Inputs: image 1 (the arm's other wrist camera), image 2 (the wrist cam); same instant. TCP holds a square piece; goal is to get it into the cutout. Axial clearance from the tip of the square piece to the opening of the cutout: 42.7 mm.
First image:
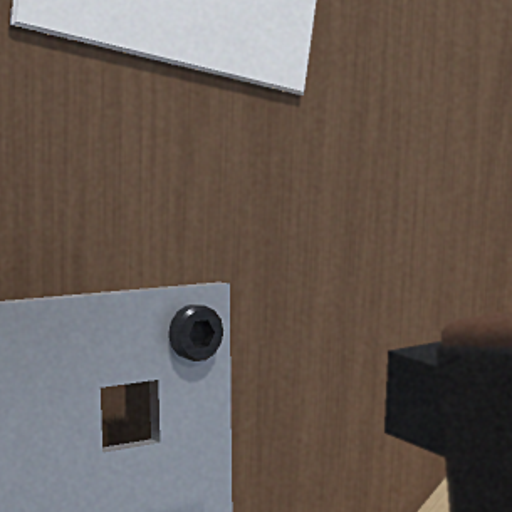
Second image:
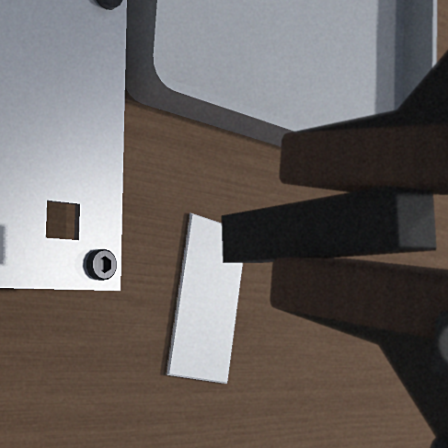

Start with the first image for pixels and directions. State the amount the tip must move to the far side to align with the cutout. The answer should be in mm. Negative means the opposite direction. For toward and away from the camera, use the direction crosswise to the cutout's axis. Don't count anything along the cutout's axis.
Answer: -2
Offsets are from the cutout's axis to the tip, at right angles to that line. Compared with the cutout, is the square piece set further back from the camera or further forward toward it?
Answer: Further back
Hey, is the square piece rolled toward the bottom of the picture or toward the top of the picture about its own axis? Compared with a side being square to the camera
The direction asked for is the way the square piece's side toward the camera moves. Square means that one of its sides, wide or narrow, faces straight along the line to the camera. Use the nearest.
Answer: Down
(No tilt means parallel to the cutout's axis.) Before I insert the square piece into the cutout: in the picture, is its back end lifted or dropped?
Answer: Dropped
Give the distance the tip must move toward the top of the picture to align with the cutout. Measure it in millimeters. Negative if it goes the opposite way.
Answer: -12
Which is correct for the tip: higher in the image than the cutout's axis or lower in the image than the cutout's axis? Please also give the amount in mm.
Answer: 12 mm higher
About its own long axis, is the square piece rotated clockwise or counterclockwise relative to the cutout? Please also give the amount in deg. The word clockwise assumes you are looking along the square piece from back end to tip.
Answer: 2° counterclockwise
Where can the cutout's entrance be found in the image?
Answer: (130, 415)
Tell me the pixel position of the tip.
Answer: (415, 384)
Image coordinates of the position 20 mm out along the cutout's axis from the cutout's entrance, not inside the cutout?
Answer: (223, 450)
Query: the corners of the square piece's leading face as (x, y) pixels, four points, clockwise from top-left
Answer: (385, 349), (449, 338), (444, 417), (381, 431)
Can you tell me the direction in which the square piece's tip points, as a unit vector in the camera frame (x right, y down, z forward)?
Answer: [-0.56, -0.27, 0.79]
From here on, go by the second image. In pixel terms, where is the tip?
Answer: (239, 239)
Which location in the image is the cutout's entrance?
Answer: (63, 220)
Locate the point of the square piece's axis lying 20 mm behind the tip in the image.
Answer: (331, 228)
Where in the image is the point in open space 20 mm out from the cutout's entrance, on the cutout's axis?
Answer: (114, 211)
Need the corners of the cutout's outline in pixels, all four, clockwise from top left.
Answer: (46, 200), (80, 203), (79, 240), (45, 237)
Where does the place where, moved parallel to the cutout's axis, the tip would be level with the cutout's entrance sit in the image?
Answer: (103, 251)
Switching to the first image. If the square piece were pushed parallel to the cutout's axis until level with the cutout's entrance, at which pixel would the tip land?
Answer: (172, 327)
